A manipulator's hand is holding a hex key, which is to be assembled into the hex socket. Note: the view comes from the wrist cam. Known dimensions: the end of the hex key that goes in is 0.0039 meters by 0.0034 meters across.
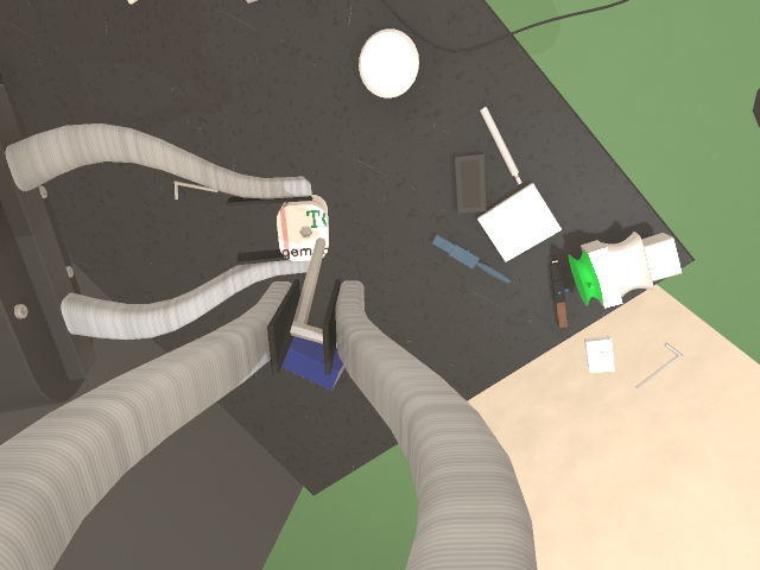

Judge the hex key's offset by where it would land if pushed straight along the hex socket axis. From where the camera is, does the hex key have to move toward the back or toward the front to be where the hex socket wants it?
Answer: front
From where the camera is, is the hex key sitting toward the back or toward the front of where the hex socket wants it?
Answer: back
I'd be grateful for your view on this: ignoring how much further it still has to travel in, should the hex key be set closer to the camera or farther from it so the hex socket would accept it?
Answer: closer
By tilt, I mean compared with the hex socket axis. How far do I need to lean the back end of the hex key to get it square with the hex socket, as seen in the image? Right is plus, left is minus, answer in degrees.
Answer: 3.7°
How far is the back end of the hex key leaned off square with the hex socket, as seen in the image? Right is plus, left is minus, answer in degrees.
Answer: -3.7°
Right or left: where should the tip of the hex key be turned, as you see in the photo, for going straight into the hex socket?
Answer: left
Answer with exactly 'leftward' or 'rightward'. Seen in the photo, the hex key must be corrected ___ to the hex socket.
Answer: leftward
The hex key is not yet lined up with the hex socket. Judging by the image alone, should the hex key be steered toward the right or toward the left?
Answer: Toward the left
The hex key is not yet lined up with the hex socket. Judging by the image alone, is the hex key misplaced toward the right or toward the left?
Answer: Toward the right
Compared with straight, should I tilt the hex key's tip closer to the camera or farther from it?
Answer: Farther from the camera.
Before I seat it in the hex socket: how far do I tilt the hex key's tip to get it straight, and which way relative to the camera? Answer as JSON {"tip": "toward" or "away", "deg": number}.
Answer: {"tip": "away", "deg": 10.1}
